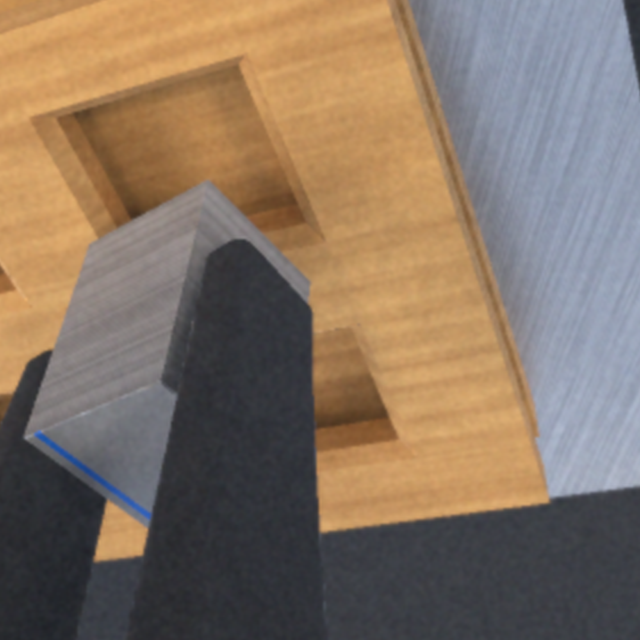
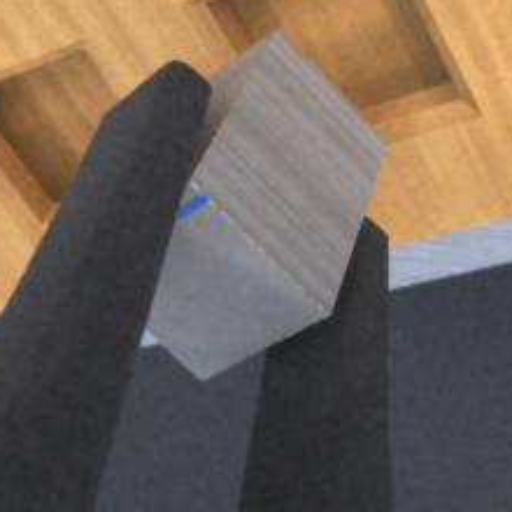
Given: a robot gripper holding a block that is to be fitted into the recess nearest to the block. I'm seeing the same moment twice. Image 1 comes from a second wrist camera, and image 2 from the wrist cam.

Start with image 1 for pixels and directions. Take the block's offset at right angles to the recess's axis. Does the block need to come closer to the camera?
Yes.

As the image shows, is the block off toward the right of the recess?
Yes

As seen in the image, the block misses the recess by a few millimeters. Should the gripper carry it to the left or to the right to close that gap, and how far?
To the left, 4 mm

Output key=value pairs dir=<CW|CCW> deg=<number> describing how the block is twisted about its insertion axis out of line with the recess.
dir=CCW deg=17

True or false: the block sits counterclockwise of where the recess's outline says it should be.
True.

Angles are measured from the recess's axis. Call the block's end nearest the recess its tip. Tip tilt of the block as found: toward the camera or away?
As found, the tip is tilted 5° toward the camera.

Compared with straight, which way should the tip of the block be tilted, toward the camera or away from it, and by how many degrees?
Away from the camera, 5°
